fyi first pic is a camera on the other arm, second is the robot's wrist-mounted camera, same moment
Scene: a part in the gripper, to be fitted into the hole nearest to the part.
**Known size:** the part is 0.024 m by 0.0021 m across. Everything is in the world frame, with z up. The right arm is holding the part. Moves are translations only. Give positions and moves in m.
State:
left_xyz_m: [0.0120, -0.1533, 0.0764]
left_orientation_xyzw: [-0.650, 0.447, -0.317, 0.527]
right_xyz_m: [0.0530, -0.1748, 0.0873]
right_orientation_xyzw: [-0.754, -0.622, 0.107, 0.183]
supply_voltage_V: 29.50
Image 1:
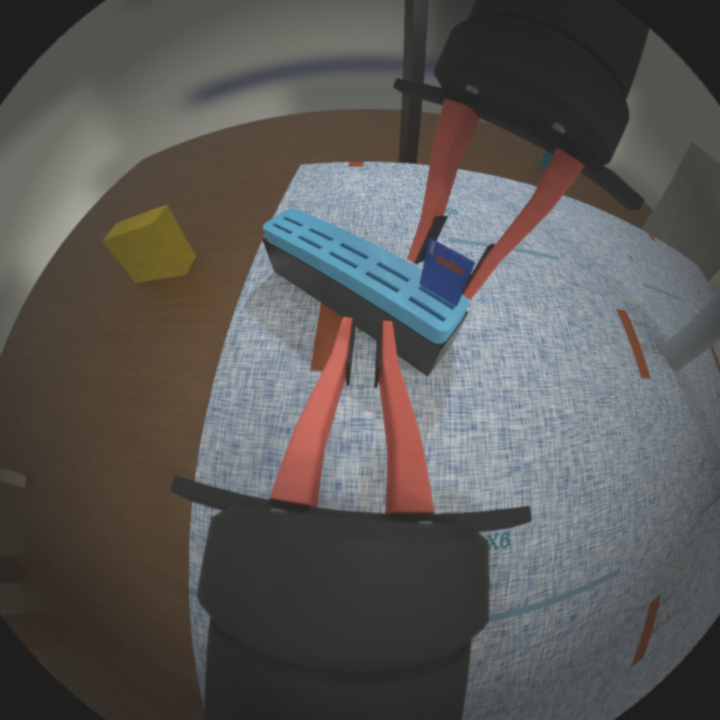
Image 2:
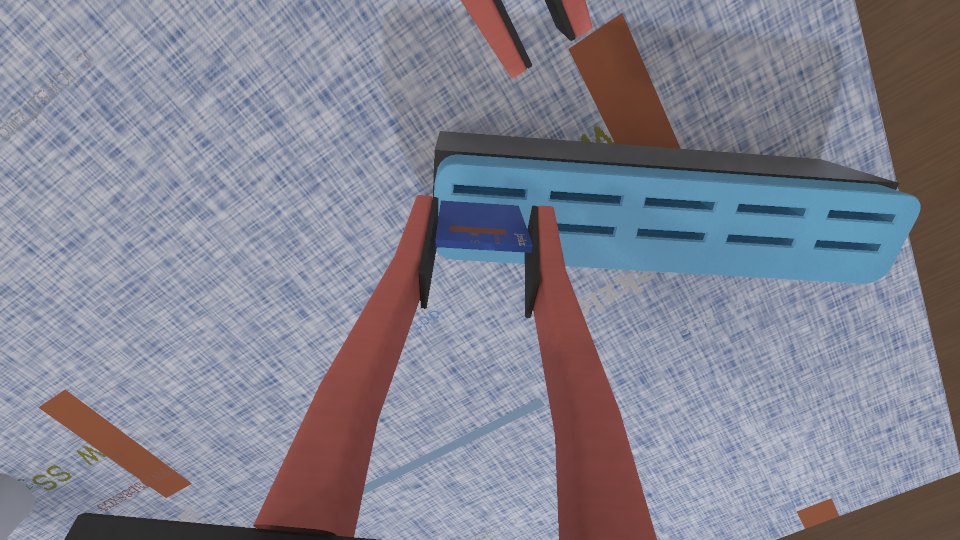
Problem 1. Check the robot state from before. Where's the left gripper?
[0.0120, -0.1533, 0.0764]

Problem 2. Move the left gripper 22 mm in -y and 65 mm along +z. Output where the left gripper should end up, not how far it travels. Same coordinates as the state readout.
[0.0120, -0.1753, 0.1414]
